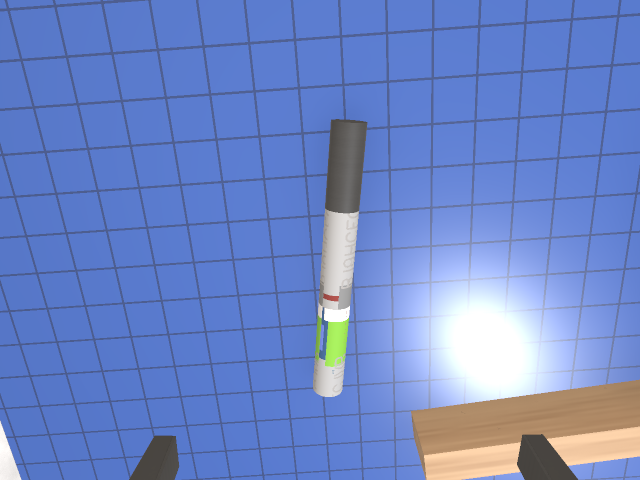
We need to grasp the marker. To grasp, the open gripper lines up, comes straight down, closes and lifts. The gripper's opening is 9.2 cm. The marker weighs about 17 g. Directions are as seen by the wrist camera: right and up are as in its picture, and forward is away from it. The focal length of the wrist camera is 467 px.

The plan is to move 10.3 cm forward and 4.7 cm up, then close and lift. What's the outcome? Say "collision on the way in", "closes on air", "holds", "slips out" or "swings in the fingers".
holds

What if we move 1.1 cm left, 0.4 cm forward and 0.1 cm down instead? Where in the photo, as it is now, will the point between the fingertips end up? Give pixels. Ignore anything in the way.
(309, 447)

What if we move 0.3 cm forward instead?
(348, 446)

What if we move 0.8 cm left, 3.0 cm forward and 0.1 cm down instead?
(319, 412)

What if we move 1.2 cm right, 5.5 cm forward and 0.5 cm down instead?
(371, 400)
